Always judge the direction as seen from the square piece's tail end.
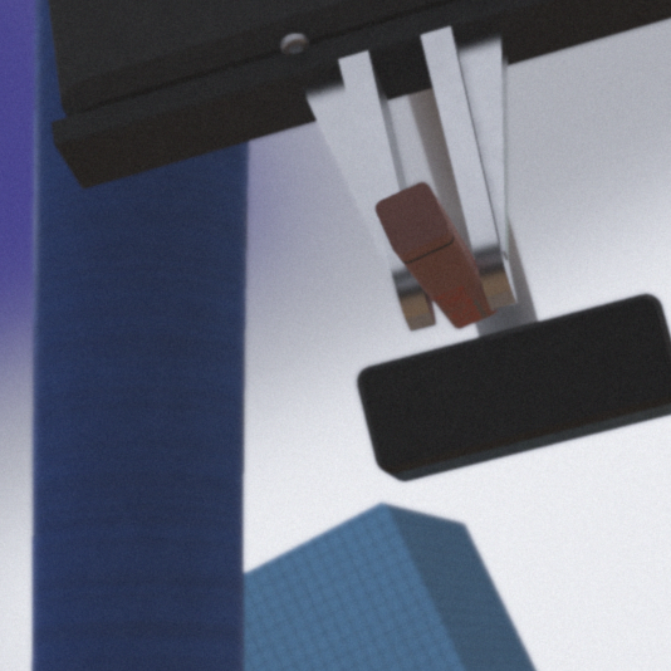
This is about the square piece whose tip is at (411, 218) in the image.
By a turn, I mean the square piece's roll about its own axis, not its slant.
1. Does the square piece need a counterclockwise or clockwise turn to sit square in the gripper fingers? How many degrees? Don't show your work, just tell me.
counterclockwise, 10°
